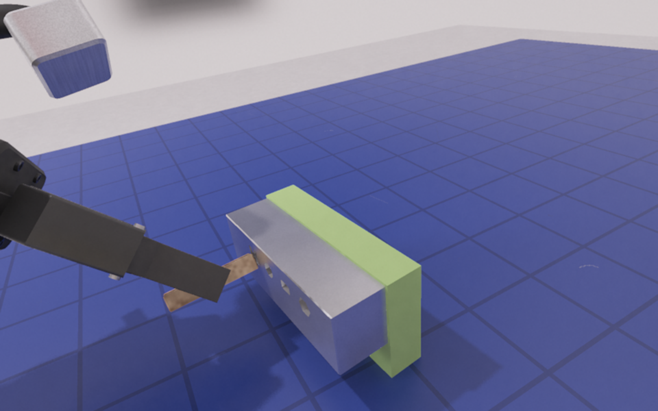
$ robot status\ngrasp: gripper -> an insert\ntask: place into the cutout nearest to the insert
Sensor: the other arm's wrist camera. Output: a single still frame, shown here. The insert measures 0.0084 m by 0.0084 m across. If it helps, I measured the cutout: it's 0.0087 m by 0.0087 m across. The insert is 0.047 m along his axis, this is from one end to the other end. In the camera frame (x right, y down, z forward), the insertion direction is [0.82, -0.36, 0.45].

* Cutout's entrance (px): (253, 254)
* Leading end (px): (253, 260)
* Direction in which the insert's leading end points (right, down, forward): [0.85, -0.40, 0.35]
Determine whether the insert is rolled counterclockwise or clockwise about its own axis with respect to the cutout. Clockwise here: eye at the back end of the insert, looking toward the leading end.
Counterclockwise
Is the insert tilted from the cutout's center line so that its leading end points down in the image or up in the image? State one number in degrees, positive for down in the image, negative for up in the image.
-1
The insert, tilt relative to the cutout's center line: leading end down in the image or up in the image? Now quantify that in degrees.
Up, 1 deg
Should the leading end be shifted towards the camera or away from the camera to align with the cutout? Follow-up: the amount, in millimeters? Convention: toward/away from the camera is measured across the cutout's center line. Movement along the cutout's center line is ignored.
Towards, 2.0 mm
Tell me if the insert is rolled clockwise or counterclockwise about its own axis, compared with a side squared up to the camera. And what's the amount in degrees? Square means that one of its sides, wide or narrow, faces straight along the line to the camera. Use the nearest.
Hard to tell from this view: probably between 16 deg clockwise and 13 deg counterclockwise. A closer look or another angle would help.
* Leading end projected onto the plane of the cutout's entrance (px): (255, 259)
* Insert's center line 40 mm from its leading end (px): (180, 296)
